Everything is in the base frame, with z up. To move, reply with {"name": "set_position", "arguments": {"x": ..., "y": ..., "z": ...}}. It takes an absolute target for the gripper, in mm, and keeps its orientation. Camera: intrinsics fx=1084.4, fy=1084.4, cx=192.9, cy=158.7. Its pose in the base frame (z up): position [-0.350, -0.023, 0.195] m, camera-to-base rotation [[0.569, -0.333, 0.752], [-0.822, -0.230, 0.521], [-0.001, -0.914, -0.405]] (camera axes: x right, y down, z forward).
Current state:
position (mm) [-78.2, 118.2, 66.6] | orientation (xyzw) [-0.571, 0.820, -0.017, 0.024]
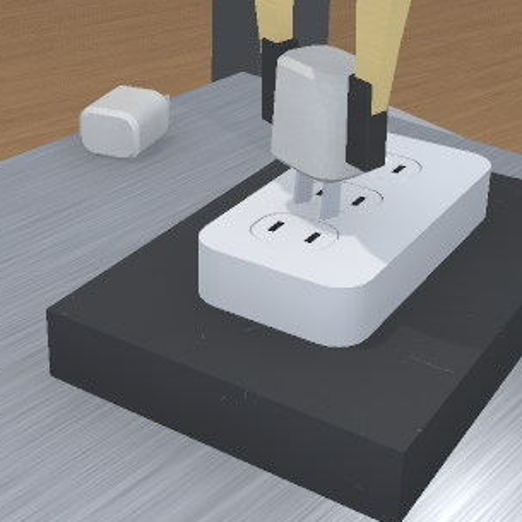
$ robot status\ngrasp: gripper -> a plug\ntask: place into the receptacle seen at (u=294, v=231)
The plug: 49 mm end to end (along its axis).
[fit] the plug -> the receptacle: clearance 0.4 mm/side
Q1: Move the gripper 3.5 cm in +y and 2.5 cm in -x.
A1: {"name": "set_position", "arguments": {"x": -103.2, "y": 153.2, "z": 66.6}}

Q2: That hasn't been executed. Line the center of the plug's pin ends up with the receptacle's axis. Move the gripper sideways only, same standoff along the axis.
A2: {"name": "set_position", "arguments": {"x": -94.5, "y": 116.5, "z": 66.6}}
